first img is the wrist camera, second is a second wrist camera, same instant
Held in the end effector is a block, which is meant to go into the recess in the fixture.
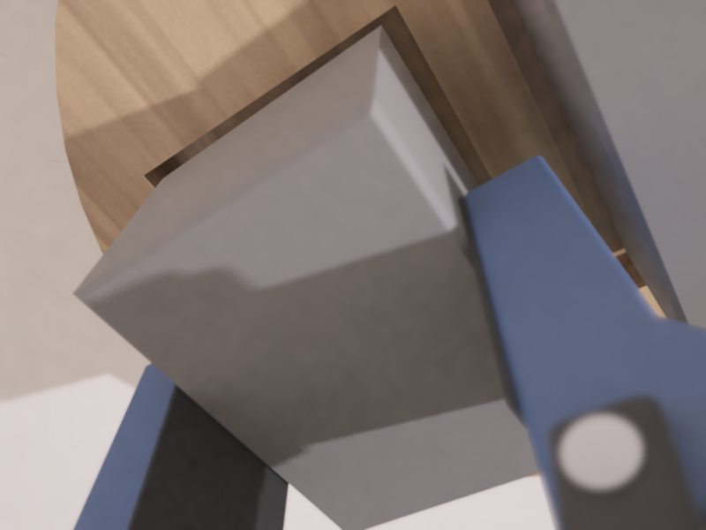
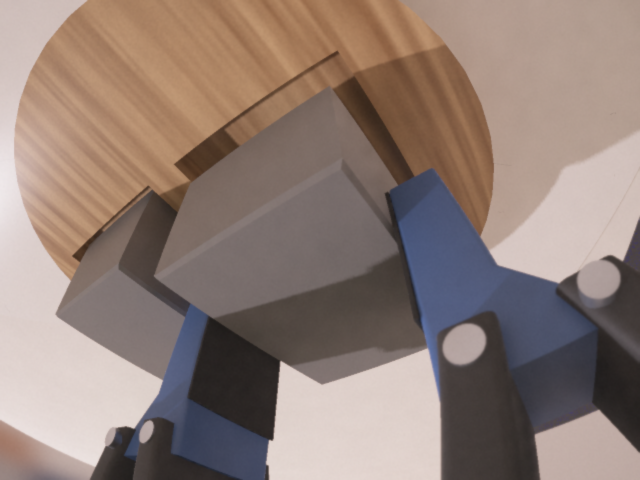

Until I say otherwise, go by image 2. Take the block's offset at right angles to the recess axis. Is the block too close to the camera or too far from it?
Too far
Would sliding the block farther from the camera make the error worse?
Yes
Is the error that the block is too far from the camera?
Yes
